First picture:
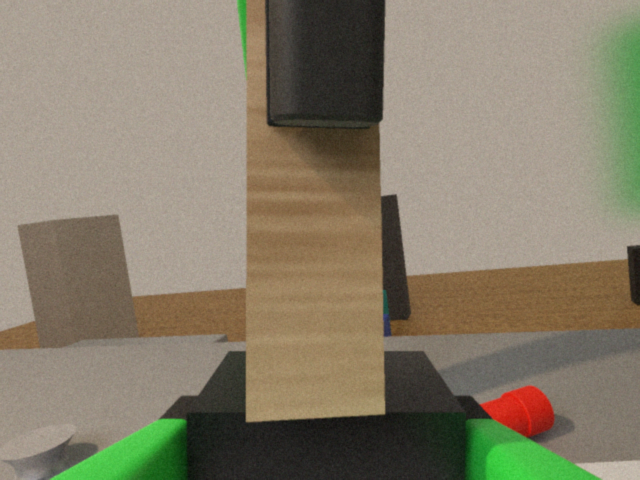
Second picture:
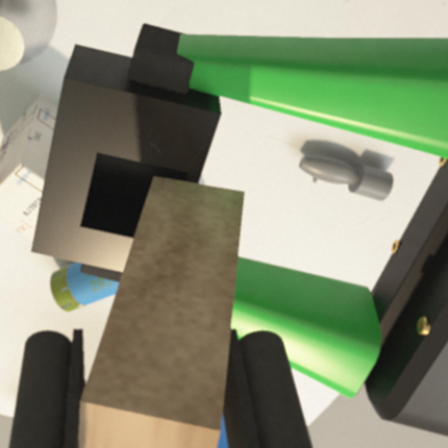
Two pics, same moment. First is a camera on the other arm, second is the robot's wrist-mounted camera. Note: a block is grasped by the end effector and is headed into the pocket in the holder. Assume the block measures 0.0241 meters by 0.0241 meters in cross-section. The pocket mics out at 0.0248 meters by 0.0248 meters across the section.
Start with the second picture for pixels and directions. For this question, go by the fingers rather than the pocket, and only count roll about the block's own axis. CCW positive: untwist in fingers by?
+4°

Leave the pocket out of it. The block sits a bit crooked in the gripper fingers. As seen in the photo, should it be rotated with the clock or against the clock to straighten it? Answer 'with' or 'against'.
against

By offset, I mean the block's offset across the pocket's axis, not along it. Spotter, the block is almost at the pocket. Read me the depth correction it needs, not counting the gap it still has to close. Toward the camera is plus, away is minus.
+4.2 mm

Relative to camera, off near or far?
Far

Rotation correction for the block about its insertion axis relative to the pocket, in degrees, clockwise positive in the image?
+8

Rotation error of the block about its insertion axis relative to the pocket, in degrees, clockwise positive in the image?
-8

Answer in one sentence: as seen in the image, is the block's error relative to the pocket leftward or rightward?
Its error is rightward.

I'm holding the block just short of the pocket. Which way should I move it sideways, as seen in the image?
Left.

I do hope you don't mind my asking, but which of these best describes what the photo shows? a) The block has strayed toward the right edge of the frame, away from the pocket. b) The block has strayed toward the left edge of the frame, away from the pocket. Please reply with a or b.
a

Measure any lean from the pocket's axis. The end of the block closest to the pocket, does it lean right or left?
It leans right.
